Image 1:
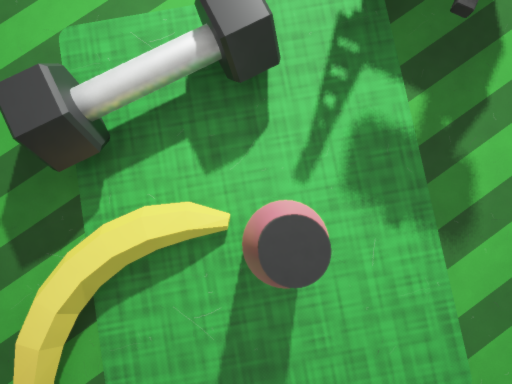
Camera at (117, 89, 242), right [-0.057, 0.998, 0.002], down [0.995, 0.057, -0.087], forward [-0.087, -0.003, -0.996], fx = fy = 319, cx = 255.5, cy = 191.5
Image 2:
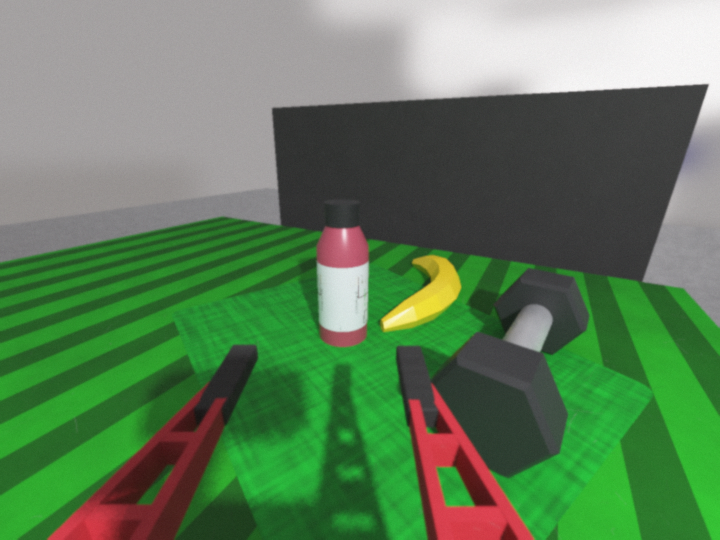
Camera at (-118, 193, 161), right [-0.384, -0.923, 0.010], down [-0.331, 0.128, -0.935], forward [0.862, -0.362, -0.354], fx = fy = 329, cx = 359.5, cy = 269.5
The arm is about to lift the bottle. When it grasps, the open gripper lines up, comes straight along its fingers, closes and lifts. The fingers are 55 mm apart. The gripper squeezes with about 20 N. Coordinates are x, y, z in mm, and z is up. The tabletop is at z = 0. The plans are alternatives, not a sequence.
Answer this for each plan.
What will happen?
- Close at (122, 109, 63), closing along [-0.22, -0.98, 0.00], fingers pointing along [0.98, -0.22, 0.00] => A finger hits the dumbbell on the way in.
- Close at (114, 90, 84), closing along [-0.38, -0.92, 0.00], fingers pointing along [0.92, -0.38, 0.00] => A finger hits the bottle on the way in.
